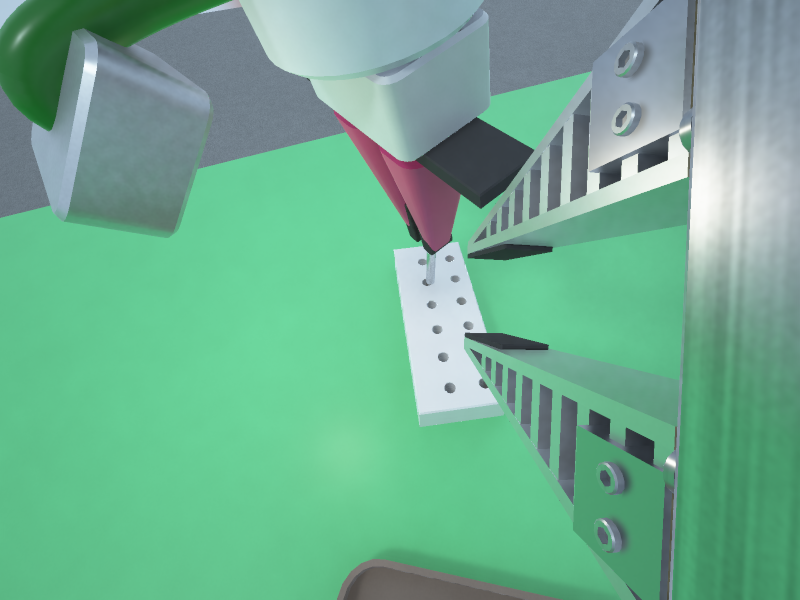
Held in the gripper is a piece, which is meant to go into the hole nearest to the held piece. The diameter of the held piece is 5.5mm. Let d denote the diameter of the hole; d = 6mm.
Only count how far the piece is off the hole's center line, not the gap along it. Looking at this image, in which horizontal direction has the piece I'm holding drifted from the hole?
To the right.
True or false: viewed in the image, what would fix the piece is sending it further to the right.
False
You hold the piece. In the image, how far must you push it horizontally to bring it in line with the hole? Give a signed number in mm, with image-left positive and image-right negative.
+2.1 mm
